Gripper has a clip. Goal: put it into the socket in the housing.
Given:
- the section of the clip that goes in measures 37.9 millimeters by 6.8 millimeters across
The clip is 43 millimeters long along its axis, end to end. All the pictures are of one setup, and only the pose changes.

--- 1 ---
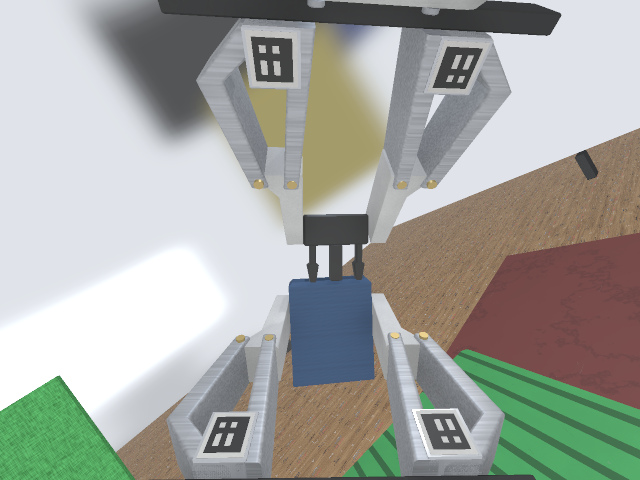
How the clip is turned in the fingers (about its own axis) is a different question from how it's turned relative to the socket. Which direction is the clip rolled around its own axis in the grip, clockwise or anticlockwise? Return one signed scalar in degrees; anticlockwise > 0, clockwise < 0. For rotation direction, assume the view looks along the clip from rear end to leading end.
4

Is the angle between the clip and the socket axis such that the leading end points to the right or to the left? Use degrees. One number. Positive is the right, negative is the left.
-2

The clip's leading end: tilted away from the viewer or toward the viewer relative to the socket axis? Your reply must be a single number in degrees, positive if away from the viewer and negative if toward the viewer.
4

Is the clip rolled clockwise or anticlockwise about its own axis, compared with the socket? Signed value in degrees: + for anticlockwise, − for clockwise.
4
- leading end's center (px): [335, 279]
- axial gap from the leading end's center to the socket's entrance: 0.8 mm

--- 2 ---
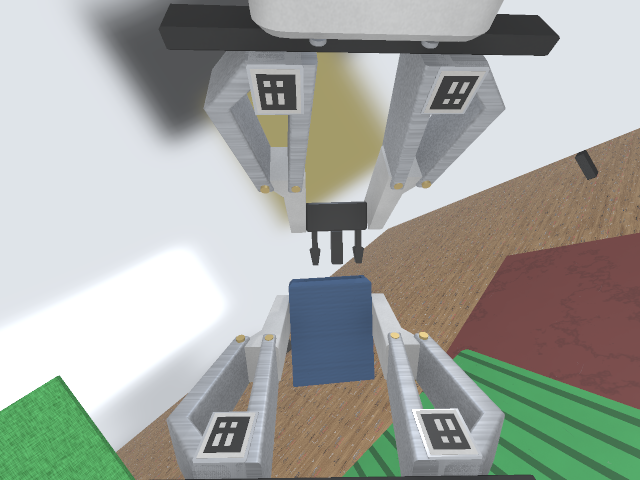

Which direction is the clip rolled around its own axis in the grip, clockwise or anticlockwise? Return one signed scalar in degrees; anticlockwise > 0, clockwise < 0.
0

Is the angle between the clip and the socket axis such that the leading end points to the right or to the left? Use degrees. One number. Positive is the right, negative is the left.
-1

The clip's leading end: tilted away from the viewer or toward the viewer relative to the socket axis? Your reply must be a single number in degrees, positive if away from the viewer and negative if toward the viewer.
5

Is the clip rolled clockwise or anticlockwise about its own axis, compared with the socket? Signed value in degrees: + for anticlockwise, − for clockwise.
0
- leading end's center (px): [336, 263]
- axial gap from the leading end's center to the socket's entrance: 9.5 mm

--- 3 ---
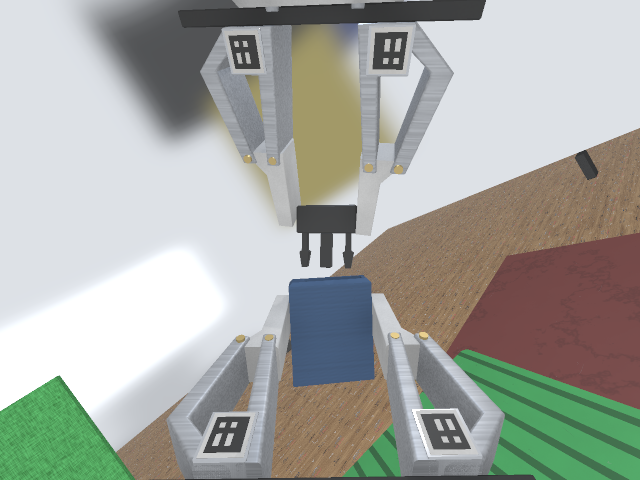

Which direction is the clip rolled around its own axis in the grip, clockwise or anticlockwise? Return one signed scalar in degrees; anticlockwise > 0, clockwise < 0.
-1

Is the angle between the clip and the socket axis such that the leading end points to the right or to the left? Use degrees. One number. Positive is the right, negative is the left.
-3

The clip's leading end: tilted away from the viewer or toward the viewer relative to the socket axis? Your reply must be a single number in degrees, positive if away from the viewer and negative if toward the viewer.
-2

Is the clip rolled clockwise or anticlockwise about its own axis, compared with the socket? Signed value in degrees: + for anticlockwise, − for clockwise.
-16
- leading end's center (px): [326, 267]
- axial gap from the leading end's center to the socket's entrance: 7.6 mm

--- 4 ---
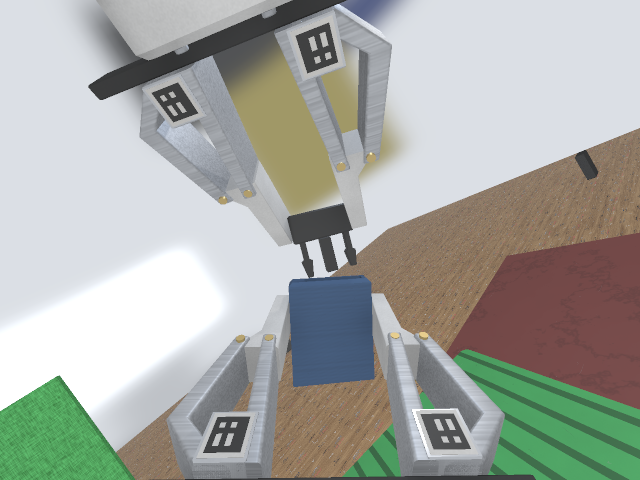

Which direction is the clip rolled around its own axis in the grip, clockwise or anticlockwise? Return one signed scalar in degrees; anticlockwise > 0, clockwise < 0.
19

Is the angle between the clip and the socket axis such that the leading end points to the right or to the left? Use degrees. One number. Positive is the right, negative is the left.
12

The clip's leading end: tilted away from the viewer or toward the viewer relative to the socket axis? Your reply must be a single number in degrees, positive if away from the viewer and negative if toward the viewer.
1

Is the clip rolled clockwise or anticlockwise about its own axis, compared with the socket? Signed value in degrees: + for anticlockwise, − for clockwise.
4
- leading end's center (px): [332, 270]
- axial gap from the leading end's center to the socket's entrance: 5.6 mm

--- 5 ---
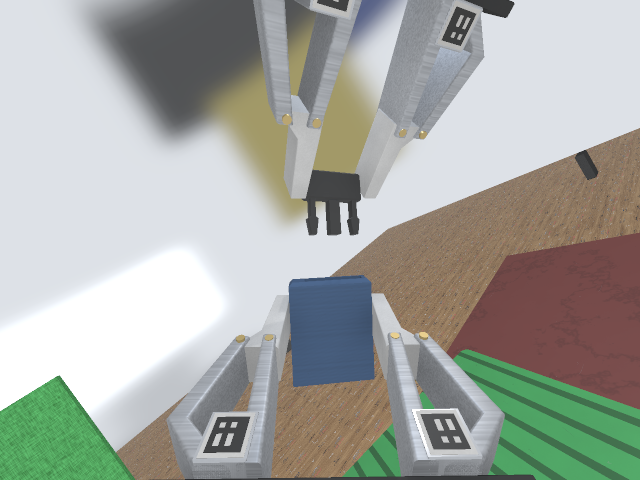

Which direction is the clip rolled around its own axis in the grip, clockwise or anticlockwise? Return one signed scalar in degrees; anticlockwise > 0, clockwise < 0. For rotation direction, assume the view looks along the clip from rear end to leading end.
0

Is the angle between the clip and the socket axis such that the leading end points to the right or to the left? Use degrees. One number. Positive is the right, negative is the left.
1

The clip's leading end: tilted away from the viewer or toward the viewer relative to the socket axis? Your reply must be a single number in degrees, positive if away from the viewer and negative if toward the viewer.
-9

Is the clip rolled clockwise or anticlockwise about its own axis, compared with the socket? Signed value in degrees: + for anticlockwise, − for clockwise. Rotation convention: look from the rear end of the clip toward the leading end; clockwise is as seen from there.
17
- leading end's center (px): [334, 234]
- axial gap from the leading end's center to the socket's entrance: 30.1 mm

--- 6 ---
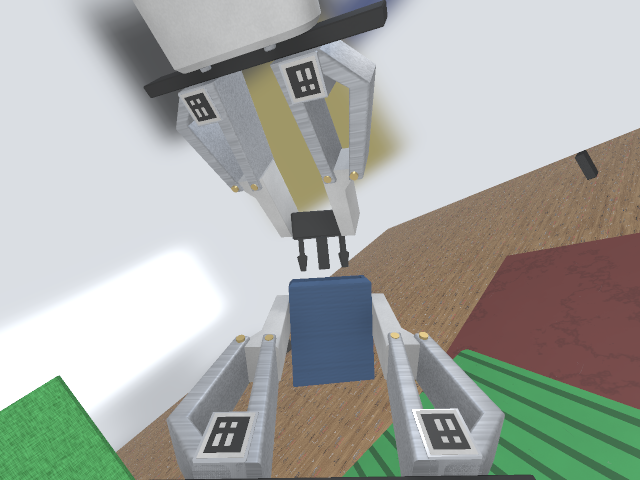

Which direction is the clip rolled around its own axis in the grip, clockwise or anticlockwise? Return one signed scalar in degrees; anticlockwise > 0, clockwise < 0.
28

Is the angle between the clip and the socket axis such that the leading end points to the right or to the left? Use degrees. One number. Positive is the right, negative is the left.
3

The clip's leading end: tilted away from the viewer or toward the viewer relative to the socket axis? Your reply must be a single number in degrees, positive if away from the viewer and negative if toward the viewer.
-9

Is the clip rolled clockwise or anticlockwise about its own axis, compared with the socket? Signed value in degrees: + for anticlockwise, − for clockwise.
2
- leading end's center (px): [324, 269]
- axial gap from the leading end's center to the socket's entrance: 4.7 mm

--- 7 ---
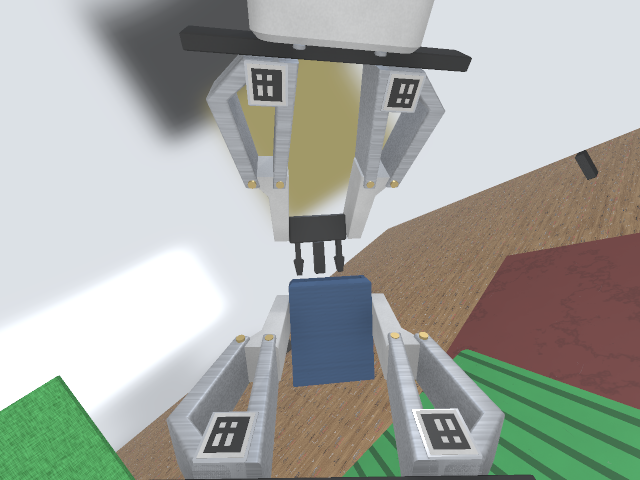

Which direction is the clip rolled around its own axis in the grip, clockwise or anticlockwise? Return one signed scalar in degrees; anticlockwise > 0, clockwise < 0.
0

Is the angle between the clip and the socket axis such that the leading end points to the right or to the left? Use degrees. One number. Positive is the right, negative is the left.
1

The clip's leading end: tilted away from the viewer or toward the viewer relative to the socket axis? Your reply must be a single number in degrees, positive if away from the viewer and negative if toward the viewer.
1

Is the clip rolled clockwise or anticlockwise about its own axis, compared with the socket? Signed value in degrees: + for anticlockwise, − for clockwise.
4
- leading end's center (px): [319, 272]
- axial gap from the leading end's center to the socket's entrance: 1.6 mm

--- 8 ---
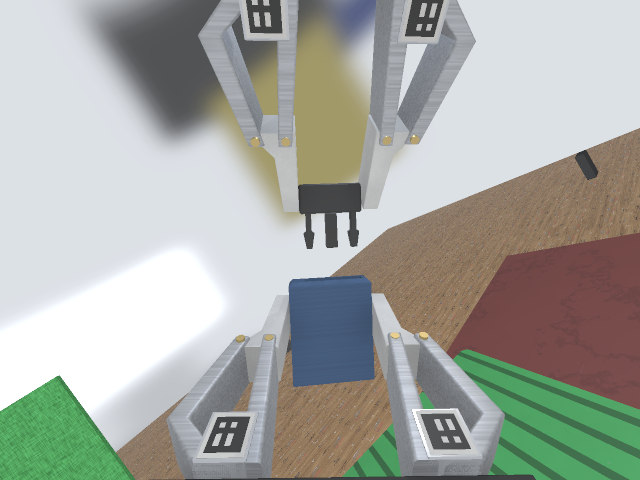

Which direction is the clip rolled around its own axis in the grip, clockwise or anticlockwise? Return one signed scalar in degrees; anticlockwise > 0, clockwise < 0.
0

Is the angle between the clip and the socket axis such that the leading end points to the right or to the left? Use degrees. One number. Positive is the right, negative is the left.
0

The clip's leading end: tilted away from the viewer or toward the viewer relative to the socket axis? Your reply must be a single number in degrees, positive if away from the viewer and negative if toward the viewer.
0

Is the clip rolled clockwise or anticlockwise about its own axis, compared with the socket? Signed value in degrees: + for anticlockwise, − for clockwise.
0
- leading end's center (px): [331, 247]
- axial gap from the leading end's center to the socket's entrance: 21.4 mm
